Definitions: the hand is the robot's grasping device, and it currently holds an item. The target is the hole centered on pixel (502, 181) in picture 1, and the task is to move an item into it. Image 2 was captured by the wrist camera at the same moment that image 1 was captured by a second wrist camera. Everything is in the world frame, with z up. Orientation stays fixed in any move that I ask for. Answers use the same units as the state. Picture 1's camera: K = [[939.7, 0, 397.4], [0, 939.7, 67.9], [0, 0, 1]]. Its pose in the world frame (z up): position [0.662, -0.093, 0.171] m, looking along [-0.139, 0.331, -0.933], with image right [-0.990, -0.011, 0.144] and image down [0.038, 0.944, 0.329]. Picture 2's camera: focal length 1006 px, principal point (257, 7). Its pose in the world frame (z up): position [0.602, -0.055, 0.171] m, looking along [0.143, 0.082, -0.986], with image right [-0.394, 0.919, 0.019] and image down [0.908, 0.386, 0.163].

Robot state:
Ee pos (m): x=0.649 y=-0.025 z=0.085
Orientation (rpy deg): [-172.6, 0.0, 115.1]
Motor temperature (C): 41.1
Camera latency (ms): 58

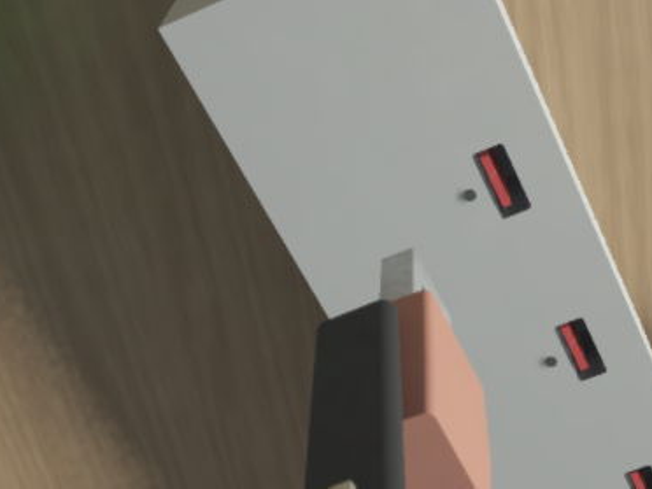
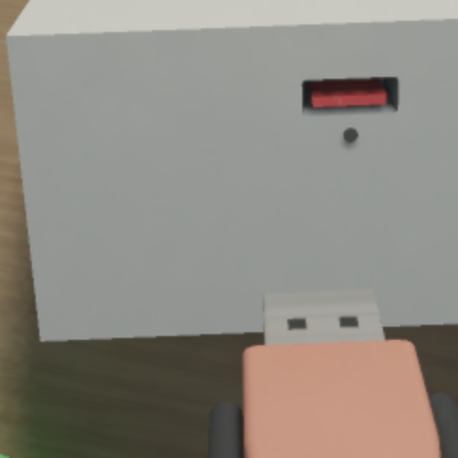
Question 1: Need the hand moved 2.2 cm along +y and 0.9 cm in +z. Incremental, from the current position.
x=0.000 y=0.022 z=0.009

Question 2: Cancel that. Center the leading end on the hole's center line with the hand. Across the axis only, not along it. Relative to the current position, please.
x=-0.014 y=0.001 z=0.002
